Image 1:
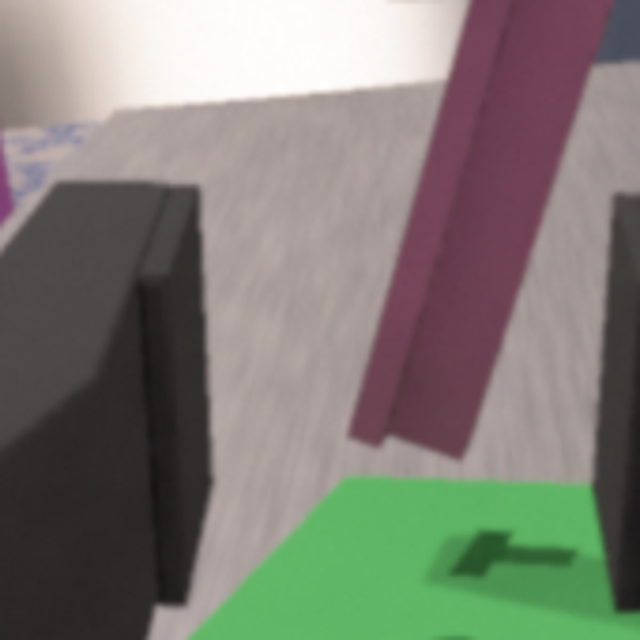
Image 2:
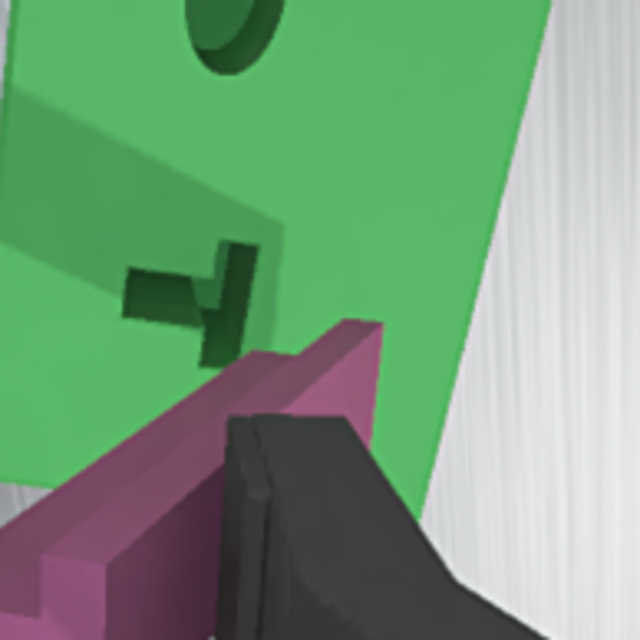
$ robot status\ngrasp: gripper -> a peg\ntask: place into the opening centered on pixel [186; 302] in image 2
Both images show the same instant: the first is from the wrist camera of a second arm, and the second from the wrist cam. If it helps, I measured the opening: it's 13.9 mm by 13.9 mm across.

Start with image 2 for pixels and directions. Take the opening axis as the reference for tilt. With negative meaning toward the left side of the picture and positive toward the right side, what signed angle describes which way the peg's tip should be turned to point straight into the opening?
-22°
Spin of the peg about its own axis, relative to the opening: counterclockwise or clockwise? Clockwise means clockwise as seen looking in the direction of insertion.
counterclockwise
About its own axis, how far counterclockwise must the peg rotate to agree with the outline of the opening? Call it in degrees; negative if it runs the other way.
-7
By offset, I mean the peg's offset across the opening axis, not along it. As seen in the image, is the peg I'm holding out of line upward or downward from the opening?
downward
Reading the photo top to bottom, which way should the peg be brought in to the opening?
Toward the top
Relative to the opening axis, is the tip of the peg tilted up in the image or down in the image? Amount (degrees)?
2 degrees down
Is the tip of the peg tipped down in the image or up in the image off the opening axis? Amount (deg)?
2 degrees down
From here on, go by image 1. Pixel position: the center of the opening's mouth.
(518, 553)
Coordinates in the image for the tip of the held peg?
(412, 434)
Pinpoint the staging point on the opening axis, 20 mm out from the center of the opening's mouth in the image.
(506, 394)
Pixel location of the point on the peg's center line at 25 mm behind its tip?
(470, 243)
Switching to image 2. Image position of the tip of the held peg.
(313, 381)
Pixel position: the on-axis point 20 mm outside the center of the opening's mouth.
(196, 348)
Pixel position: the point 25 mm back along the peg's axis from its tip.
(243, 441)
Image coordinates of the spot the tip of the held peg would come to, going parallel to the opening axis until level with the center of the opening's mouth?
(298, 347)
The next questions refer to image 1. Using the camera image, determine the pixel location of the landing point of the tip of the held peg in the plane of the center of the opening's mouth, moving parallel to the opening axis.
(423, 538)
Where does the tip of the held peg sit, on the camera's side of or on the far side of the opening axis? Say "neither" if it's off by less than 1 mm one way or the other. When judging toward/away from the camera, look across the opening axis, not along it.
far side
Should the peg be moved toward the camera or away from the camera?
toward the camera
